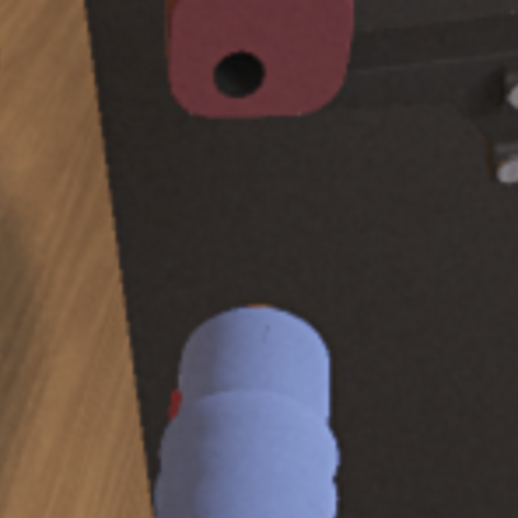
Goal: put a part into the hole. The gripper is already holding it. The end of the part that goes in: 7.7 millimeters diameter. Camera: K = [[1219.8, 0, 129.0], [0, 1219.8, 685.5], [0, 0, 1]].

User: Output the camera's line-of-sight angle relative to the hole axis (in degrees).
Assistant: 37.5
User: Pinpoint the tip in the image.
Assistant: x=257, y=326
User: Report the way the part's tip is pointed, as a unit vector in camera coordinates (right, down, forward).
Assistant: [0.11, -0.81, 0.58]
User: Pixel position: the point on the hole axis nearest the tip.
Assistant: x=256, y=314
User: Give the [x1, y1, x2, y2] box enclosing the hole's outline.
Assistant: [212, 51, 265, 98]
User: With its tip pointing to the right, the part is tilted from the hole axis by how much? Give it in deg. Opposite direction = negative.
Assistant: +5.3
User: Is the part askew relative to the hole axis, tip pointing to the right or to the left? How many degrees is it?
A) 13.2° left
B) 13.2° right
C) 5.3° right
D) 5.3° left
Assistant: C
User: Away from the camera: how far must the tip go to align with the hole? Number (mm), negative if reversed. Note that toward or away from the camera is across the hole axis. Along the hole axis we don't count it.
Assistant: -2.3
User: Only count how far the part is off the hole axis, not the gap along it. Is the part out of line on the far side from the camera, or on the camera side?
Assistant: On the far side from the camera, 2.3 mm.
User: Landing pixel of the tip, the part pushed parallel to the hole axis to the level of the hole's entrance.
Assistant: x=239, y=88
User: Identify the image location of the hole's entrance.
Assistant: x=239, y=75
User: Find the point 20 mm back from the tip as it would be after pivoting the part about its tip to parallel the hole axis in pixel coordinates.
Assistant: x=266, y=445
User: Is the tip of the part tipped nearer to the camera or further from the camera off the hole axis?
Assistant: further
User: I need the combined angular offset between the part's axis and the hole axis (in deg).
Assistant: 11.5
